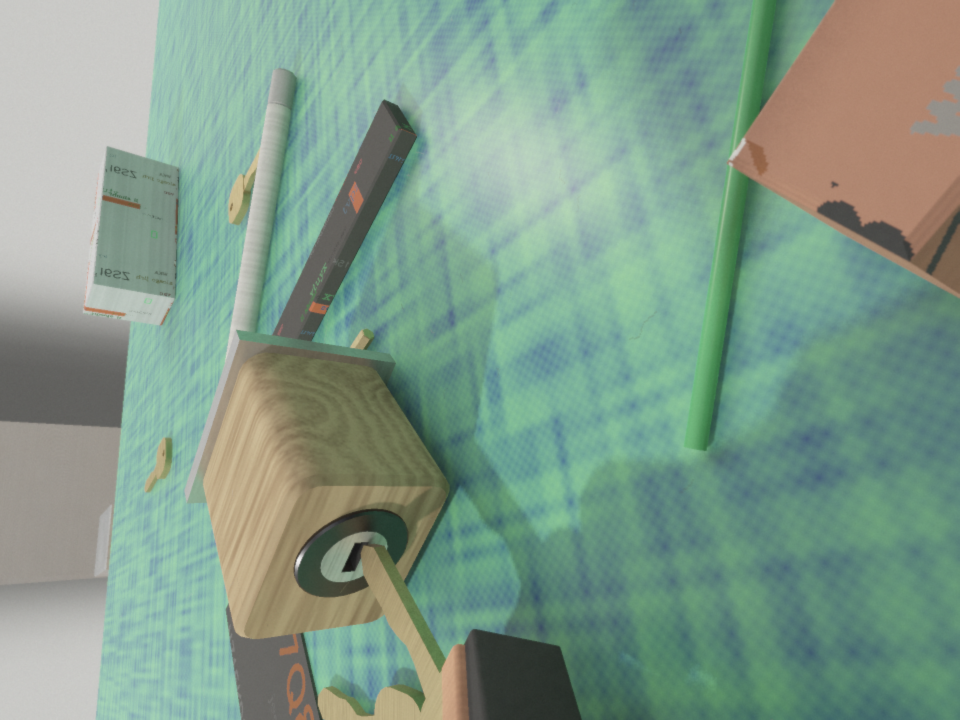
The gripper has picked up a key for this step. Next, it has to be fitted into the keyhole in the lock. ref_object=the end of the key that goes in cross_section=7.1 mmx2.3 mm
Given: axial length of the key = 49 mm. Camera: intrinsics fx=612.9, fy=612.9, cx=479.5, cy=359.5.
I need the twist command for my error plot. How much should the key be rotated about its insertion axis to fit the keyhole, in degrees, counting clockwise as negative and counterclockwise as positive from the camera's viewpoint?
-5°

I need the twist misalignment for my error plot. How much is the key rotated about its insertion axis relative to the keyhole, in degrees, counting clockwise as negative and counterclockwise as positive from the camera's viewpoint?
5°

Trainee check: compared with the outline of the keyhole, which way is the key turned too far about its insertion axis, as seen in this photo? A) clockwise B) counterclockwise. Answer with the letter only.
B

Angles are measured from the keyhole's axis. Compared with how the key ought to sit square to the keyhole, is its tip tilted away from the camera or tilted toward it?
Toward it

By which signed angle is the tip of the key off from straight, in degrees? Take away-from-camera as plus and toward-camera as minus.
-2°

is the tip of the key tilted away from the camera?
no

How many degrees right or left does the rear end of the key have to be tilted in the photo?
2° left.

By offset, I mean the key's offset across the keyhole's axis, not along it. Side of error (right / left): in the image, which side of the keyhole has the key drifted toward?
Right

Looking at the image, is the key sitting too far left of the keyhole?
No

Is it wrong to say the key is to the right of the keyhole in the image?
No

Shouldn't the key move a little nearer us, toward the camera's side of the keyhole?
No

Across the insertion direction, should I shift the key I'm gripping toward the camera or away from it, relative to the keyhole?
I should shift it away from the camera.
